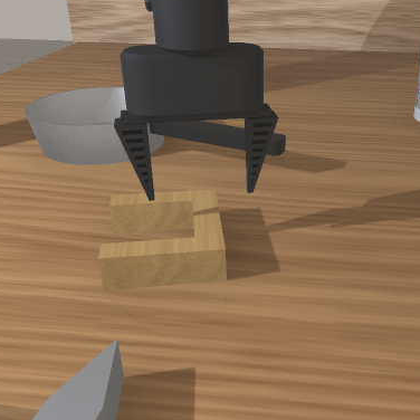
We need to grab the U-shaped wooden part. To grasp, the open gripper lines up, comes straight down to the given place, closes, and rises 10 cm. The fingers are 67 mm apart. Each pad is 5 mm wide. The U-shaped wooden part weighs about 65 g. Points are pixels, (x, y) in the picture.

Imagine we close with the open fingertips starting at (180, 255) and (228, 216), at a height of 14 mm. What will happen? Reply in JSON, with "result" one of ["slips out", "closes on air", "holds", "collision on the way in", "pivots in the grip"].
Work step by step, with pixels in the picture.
Way in: a finger hits the U-shaped wooden part at (178, 245).
Answer: {"result": "collision on the way in"}
